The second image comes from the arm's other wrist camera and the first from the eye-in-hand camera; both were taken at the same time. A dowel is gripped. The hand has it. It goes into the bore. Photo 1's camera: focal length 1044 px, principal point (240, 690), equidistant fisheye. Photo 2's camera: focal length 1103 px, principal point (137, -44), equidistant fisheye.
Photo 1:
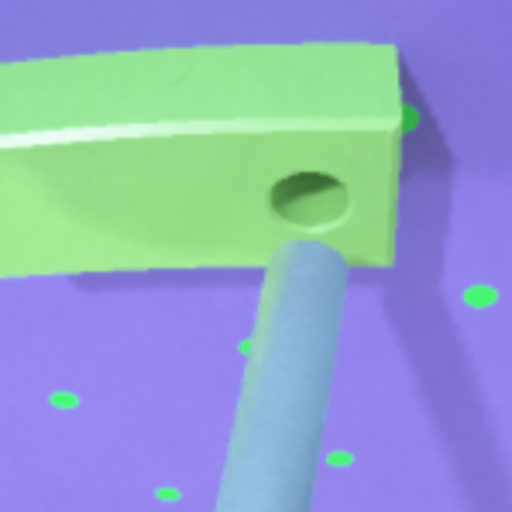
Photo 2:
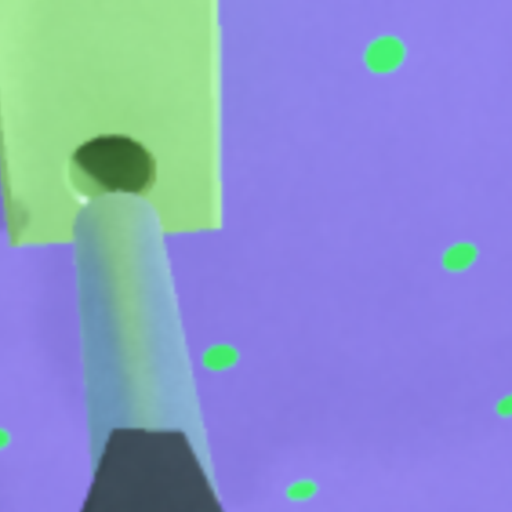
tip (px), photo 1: (309, 259)
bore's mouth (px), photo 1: (310, 203)
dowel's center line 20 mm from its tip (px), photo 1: (288, 374)
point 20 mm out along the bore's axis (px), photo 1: (309, 308)
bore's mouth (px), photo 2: (110, 172)
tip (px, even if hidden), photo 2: (115, 223)
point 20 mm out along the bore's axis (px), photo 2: (120, 267)
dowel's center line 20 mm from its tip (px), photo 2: (128, 314)
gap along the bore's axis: 11.1 mm
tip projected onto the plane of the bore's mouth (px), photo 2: (110, 173)
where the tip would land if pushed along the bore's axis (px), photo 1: (310, 202)

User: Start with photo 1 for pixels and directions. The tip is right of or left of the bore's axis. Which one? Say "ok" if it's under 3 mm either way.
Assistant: ok

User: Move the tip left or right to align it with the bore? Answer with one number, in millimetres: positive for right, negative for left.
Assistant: 0.0

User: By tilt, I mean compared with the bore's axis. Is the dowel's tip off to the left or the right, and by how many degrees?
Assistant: The right, 7°

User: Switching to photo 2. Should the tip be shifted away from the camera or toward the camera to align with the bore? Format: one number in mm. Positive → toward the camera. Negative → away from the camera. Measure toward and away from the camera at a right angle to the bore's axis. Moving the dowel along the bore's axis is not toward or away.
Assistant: 0.0
